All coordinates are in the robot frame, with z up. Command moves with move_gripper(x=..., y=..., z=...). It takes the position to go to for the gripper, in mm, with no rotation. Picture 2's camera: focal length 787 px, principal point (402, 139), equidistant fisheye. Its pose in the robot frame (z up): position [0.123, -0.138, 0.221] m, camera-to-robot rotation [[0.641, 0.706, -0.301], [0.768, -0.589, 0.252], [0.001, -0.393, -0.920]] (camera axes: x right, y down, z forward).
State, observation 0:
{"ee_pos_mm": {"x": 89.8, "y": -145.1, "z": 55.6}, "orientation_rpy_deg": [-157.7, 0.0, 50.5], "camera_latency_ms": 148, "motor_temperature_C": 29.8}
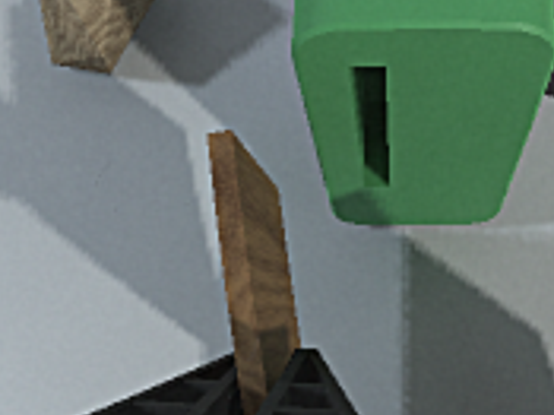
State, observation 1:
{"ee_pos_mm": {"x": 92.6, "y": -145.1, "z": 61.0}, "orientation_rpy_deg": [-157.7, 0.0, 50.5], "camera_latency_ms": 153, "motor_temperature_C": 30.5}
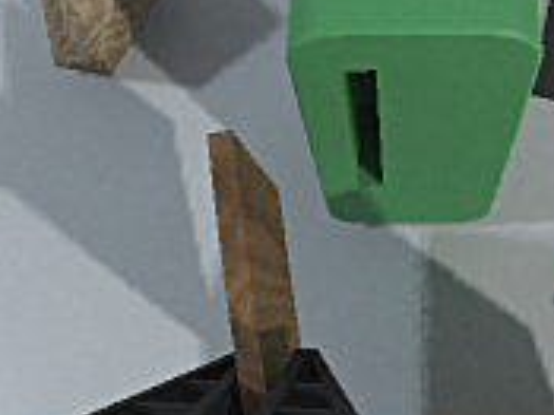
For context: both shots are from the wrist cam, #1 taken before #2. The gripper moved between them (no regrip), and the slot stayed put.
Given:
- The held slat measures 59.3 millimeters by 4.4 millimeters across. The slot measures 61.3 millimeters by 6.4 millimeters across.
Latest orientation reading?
[-157.7, 0.0, 50.5]

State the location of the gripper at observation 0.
{"x": 89.8, "y": -145.1, "z": 55.6}
